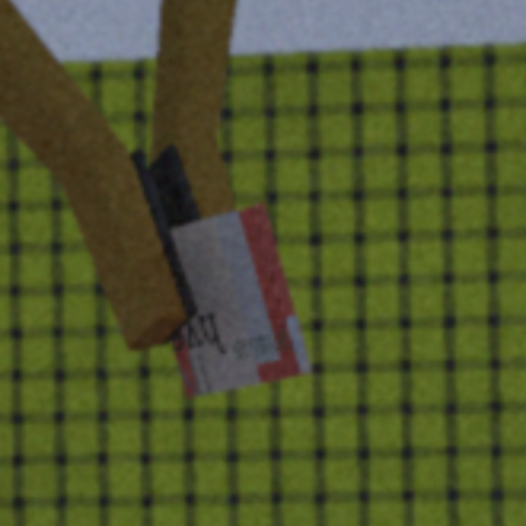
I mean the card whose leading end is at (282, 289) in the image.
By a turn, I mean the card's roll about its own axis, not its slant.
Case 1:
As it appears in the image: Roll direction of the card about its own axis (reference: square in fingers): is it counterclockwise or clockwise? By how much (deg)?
counterclockwise, 7.8°
